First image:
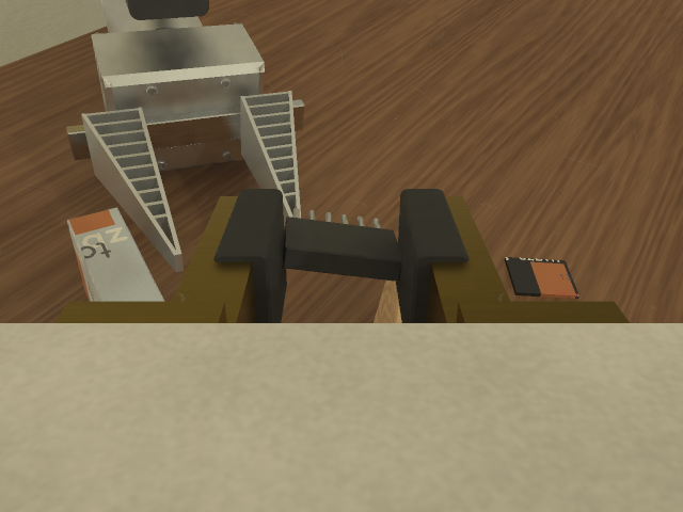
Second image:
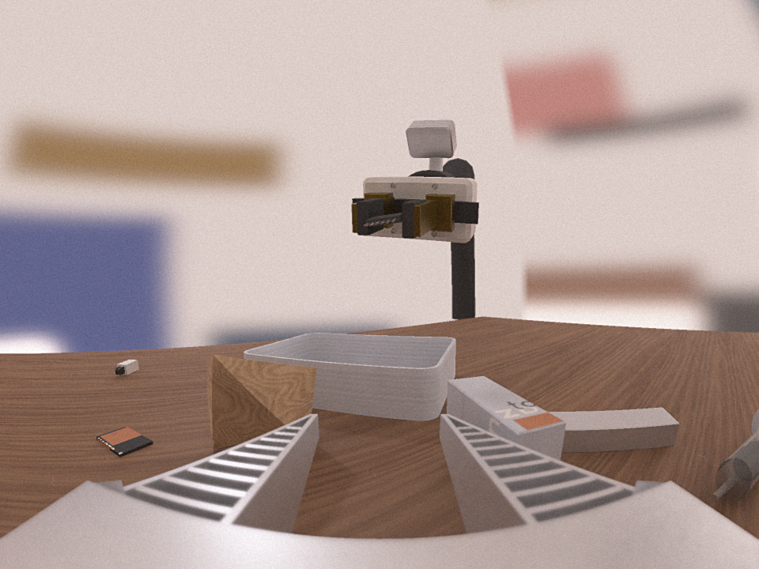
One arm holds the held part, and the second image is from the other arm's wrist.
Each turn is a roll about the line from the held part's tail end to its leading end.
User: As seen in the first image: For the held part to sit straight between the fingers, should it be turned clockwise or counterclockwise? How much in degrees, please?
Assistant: 10 degrees counterclockwise
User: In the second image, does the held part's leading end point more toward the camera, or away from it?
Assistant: Toward
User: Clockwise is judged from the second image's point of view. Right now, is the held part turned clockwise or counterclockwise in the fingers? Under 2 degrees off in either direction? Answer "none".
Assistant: Counterclockwise
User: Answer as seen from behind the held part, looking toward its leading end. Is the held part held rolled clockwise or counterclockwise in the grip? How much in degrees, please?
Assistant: 10 degrees clockwise
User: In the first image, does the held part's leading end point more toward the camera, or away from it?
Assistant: Away
